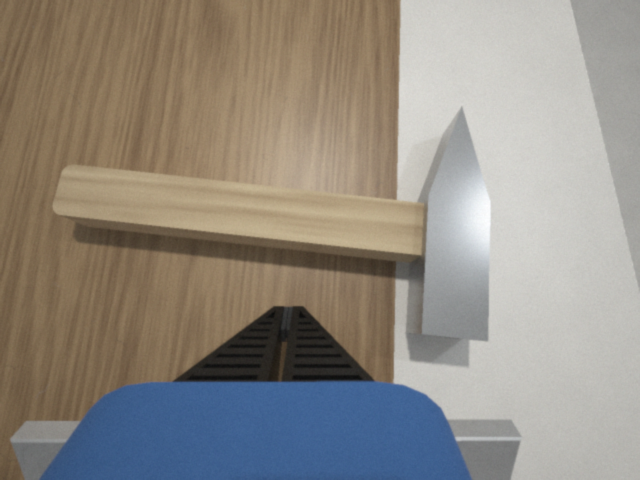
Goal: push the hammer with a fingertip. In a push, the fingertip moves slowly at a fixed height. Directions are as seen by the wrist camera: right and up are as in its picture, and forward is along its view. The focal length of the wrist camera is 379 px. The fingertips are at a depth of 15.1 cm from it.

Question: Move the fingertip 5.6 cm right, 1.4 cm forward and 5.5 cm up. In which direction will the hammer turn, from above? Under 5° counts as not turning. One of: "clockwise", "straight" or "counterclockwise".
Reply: clockwise

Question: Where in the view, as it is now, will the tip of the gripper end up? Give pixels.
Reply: (419, 178)
